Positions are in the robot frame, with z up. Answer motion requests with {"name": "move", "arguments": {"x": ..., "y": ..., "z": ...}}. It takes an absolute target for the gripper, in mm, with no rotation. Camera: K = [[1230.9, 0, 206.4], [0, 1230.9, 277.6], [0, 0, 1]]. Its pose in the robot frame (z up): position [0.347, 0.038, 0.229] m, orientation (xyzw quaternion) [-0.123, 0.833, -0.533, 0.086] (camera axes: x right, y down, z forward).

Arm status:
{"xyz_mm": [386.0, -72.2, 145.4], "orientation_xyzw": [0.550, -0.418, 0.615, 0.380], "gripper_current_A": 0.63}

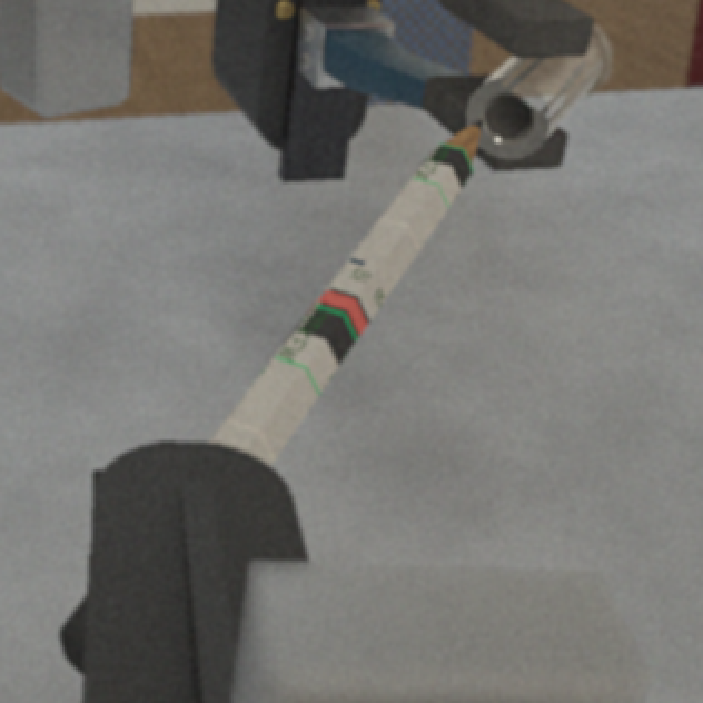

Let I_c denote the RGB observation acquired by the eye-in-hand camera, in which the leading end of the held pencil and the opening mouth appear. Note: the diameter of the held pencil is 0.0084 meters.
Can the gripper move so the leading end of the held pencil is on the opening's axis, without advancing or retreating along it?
{"name": "move", "arguments": {"x": 385.3, "y": -72.2, "z": 141.6}}
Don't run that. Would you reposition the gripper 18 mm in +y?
{"name": "move", "arguments": {"x": 386.0, "y": -54.2, "z": 145.4}}
